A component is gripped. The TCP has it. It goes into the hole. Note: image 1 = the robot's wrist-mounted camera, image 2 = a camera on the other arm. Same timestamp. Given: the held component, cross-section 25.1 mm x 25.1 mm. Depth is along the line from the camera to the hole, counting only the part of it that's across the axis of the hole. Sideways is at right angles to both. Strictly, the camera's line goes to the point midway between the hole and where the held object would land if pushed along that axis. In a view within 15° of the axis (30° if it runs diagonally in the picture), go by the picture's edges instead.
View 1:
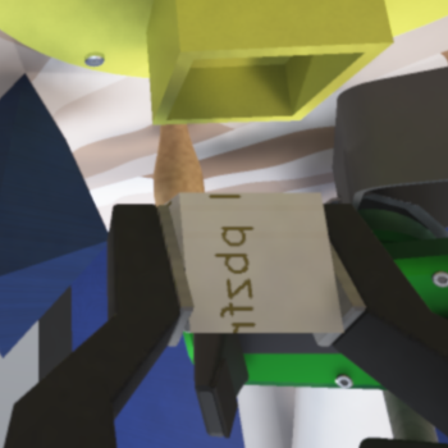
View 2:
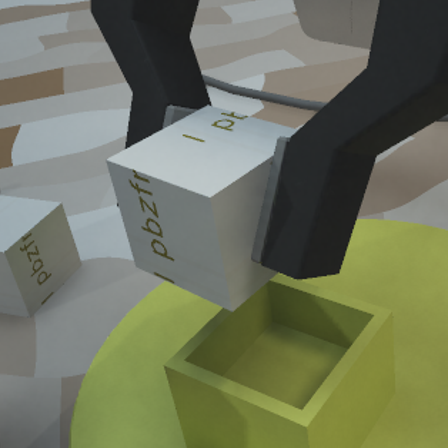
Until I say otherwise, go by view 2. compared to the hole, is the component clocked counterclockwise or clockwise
clockwise
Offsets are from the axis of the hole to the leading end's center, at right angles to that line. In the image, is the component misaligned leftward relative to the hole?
Yes
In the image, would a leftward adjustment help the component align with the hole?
No
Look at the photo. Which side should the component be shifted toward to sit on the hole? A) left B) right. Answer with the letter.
B
